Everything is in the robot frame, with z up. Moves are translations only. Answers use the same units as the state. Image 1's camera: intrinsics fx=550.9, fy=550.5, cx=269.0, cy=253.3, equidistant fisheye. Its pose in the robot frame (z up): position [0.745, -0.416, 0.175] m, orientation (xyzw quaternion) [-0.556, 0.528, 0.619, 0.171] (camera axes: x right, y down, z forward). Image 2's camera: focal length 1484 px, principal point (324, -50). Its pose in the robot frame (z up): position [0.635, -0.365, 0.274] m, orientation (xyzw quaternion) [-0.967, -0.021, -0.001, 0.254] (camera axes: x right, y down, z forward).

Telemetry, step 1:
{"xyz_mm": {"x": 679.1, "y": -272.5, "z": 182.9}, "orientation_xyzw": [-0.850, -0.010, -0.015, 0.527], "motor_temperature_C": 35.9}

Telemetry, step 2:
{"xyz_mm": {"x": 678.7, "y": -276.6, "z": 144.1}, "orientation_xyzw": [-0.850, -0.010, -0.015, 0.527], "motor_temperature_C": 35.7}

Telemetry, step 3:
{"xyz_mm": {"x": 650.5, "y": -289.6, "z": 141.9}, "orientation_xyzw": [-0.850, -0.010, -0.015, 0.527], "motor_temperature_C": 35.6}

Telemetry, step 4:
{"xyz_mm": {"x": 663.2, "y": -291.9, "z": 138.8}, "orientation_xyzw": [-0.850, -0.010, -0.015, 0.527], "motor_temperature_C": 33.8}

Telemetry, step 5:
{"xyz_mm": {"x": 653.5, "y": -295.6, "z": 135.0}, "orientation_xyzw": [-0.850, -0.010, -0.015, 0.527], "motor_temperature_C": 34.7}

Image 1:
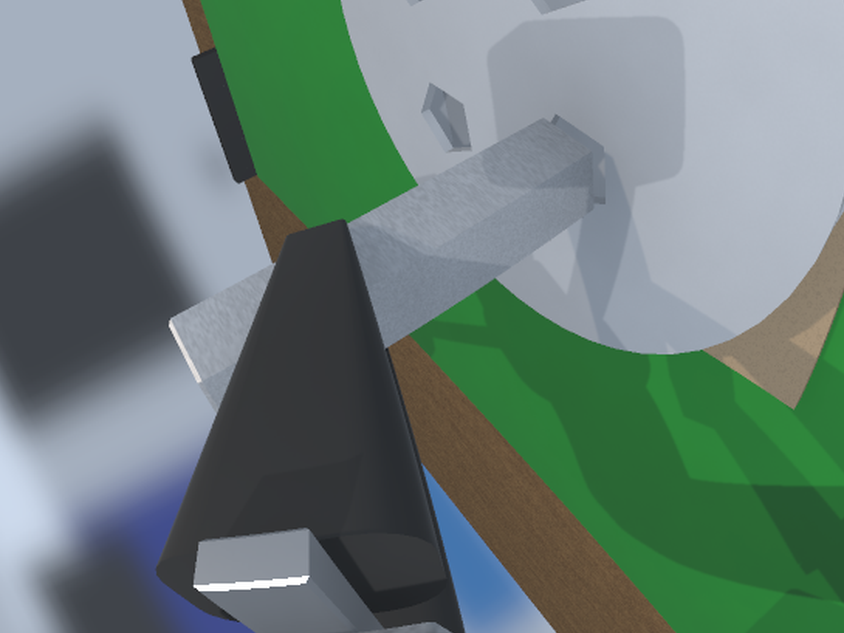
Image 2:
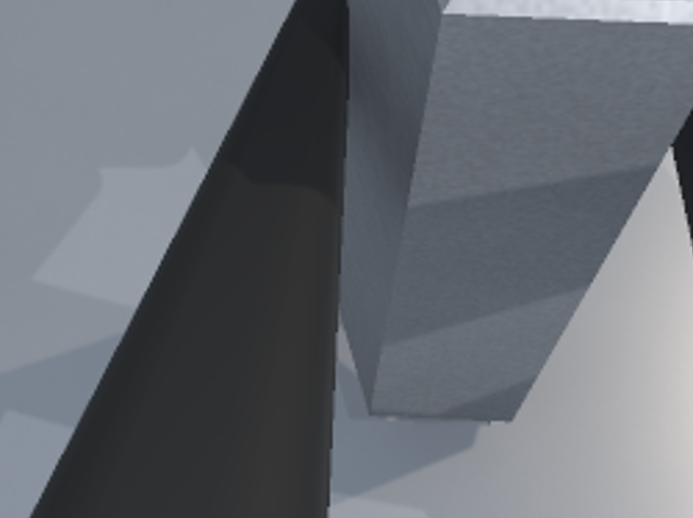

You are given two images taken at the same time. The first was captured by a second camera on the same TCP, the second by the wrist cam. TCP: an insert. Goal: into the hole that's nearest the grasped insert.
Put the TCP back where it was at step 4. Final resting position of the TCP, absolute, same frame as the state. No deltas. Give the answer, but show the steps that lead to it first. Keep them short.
Now at {"x": 653.5, "y": -295.6, "z": 135.0}
Move by {"x": 9.7, "y": 3.7, "z": 3.8}
x: 653.5 + 9.7 = 663.2
y: -295.6 + 3.7 = -291.9
z: 135.0 + 3.8 = 138.8
=> {"x": 663.2, "y": -291.9, "z": 138.8}
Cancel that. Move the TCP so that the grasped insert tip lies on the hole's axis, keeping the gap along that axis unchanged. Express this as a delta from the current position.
{"x": -2.5, "y": 1.5, "z": 0.0}
